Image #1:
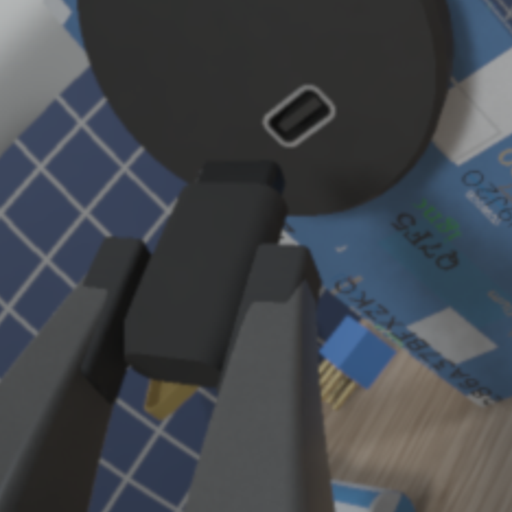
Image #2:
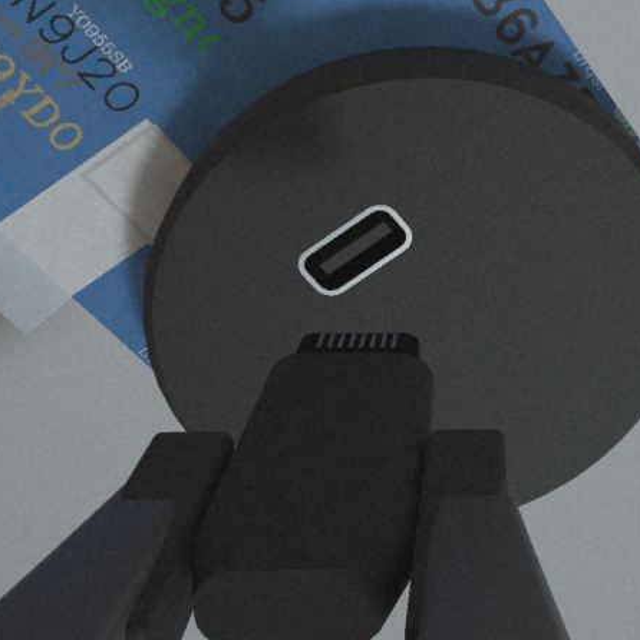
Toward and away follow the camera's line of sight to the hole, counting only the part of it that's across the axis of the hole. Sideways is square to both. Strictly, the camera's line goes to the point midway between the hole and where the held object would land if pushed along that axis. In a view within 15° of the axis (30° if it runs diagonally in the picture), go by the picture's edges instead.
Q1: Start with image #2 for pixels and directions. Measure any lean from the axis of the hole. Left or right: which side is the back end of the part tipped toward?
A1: Left

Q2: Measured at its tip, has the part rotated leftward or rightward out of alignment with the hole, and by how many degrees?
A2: Rightward, 6°

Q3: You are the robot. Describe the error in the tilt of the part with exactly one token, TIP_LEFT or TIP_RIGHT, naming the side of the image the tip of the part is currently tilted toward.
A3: TIP_RIGHT

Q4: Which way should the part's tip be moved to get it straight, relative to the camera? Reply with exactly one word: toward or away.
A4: toward

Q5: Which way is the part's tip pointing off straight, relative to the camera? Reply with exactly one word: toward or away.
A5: away

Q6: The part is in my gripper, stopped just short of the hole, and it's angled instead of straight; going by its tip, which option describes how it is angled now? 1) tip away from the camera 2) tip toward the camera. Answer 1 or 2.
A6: 1

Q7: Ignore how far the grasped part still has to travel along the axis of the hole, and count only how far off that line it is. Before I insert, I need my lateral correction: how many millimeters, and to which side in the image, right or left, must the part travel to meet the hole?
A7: 1.9 mm, left

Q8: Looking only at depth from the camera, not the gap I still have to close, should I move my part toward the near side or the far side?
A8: Toward the near side.

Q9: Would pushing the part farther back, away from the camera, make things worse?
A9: Yes

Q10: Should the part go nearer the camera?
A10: Yes

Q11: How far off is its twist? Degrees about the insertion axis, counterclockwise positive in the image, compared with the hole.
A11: -36

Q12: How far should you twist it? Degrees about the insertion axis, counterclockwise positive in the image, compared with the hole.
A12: +36
